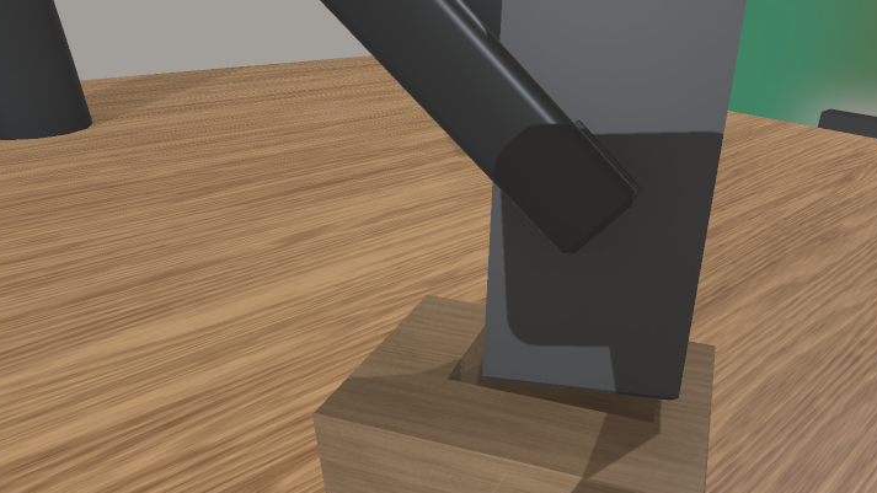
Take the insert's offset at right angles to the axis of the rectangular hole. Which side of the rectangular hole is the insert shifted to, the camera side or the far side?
The camera side, 5 mm.
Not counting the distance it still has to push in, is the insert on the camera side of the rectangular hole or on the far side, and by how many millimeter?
On the camera side, 5 mm.
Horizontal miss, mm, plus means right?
4 mm
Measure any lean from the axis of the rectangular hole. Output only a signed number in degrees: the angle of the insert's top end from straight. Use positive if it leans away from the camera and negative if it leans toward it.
10
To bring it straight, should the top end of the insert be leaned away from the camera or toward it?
Lean it 10 degrees toward the camera.
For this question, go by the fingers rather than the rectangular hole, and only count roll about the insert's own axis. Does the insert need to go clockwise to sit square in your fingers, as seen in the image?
Yes
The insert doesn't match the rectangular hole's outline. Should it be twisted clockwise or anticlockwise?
clockwise
